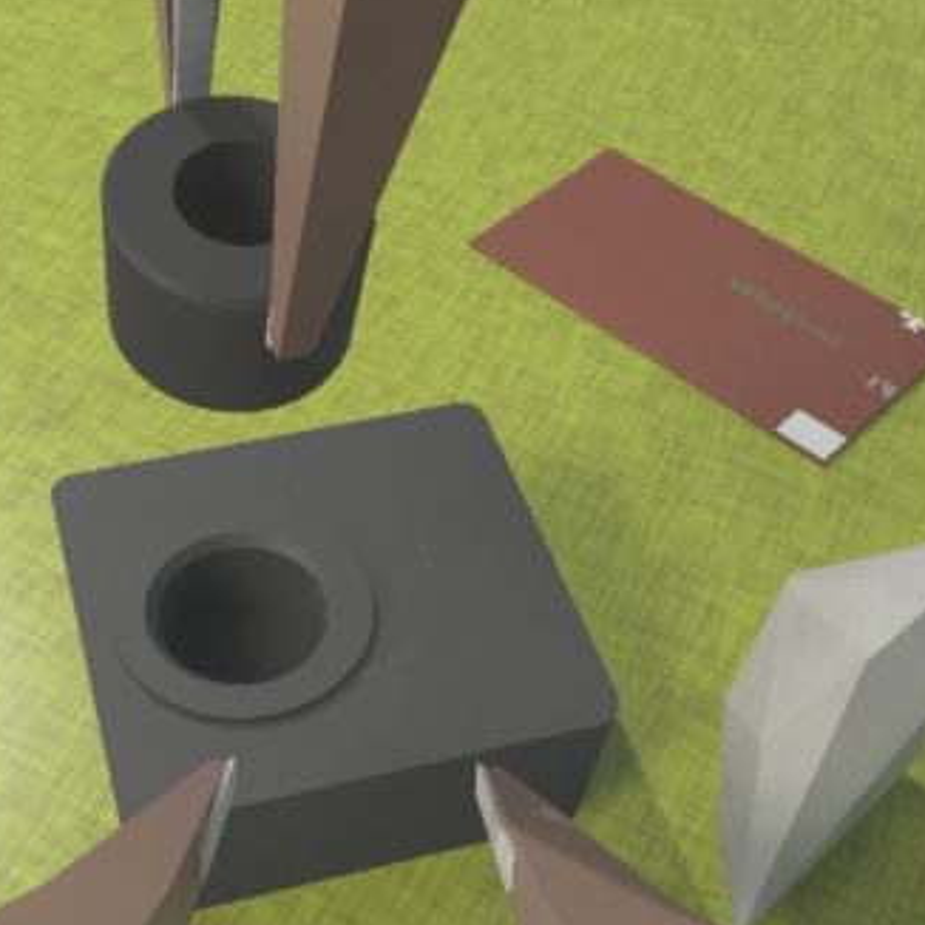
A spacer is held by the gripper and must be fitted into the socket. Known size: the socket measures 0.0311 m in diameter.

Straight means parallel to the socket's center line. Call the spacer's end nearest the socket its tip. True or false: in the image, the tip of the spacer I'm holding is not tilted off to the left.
False
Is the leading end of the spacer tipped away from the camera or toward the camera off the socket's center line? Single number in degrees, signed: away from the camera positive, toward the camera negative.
10.5
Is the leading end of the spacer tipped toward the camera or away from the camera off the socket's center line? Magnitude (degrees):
away, 10.5°
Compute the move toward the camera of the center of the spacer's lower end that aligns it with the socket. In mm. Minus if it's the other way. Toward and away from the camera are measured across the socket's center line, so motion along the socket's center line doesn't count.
-11
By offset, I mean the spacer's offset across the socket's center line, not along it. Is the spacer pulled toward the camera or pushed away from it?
pulled
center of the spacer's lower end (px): (231, 309)
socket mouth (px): (242, 606)
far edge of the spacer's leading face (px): (228, 213)
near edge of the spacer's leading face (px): (235, 413)
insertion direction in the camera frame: [-0.01, 0.53, 0.85]
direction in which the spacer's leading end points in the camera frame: [-0.10, 0.37, 0.92]
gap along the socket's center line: 74 mm
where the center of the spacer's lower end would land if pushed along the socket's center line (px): (248, 654)
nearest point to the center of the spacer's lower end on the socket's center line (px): (223, 254)
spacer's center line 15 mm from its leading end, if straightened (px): (226, 204)
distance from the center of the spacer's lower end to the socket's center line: 11 mm
